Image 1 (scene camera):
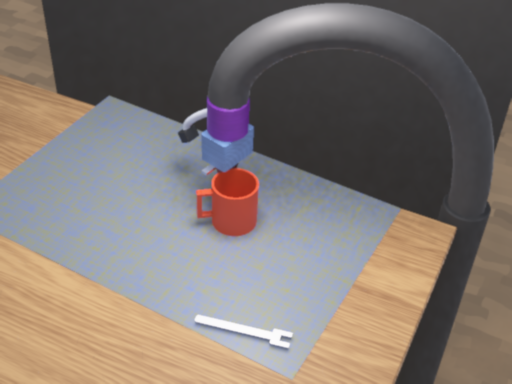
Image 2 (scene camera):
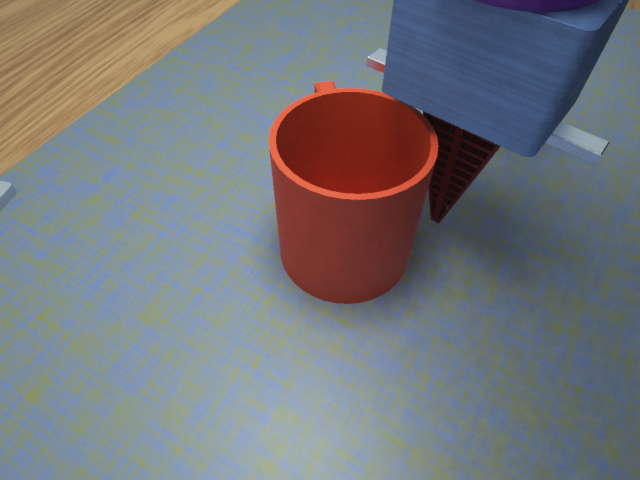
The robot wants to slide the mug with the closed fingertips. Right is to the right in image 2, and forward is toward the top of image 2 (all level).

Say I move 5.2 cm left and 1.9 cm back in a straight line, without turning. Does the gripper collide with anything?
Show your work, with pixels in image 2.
Path of the gripper's tip: [438, 217] to [361, 240]
Height above the table: 1.1 cm to 1.1 cm
After 0.3 cm, a finger hits the mug at [418, 111].
Answer: Yes
